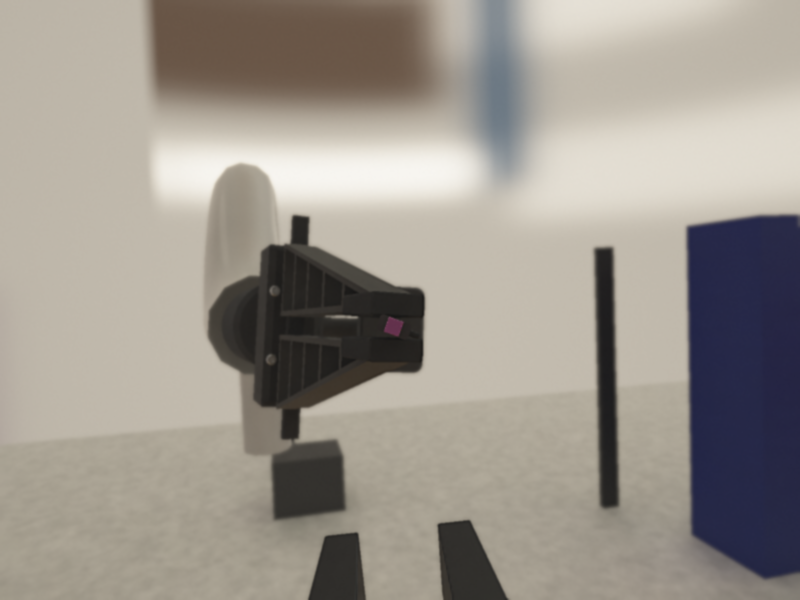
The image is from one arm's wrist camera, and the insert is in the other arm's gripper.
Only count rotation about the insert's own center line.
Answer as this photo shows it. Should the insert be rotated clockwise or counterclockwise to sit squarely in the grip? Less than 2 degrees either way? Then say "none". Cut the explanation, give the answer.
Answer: counterclockwise
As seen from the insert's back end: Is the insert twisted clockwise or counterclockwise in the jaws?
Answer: counterclockwise
